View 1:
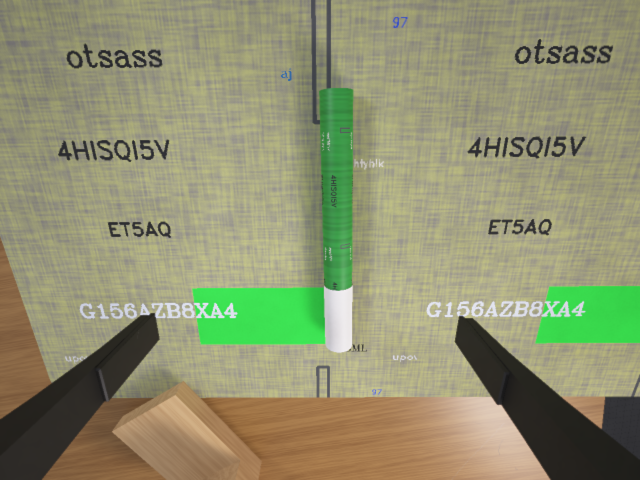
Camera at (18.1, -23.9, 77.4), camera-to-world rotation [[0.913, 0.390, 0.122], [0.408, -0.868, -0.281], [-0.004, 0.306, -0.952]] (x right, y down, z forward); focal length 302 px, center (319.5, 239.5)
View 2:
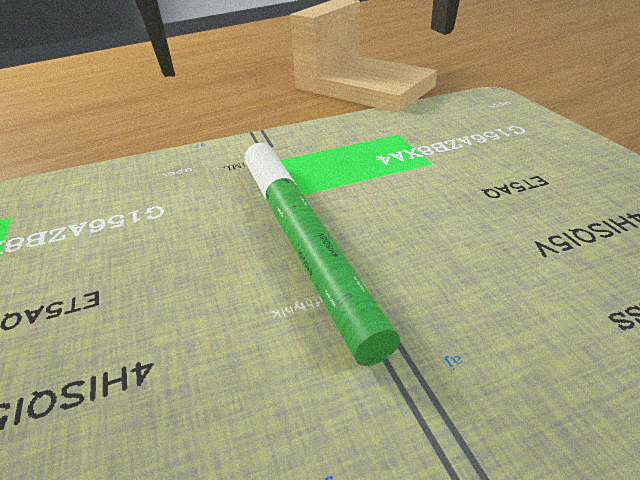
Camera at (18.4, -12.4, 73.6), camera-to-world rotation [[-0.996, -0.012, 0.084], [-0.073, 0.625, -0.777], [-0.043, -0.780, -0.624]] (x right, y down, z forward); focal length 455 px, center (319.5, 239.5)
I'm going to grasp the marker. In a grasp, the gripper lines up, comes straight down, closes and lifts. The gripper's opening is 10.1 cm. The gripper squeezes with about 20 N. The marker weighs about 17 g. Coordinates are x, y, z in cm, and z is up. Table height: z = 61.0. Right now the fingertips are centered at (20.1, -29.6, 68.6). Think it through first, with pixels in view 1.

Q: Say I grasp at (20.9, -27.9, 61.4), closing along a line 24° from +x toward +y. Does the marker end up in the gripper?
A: Open fingertips: (246, 232) and (429, 233)
Their height above the table: 0.4 cm
Way in: clear.
The fingers overlap it by 1.2 cm from their tips.
Width at the pads: 1.5 cm
Once gripped, the pads press on it head-on.
Weight: about 17 g
Center of mass: (337, 234), 0.0 cm horizontally from the middle of where it's gripped
The pads can hold that.
Answer: Yes.
